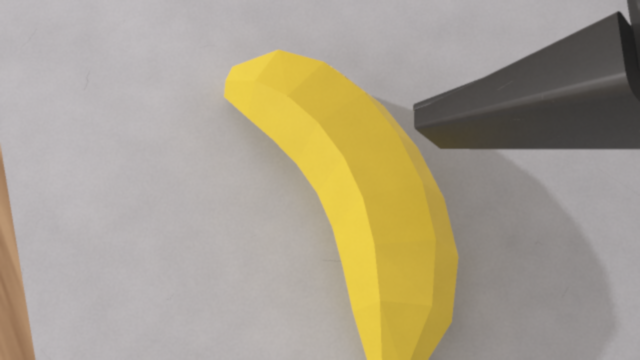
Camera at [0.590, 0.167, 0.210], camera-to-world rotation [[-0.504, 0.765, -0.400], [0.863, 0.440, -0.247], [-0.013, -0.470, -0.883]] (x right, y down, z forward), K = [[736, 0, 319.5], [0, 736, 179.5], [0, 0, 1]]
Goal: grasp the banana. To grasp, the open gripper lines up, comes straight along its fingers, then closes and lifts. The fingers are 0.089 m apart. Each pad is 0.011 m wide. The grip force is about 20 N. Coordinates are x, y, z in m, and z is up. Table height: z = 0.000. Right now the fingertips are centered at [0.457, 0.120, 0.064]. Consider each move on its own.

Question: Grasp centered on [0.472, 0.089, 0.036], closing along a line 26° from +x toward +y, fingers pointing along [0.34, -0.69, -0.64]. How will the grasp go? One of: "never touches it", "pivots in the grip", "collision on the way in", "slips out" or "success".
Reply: never touches it

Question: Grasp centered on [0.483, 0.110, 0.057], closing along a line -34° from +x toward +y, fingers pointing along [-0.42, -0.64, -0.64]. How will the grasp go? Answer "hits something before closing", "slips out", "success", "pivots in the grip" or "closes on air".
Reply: closes on air

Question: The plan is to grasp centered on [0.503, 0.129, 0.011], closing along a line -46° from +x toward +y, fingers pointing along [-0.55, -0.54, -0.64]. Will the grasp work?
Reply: Yes
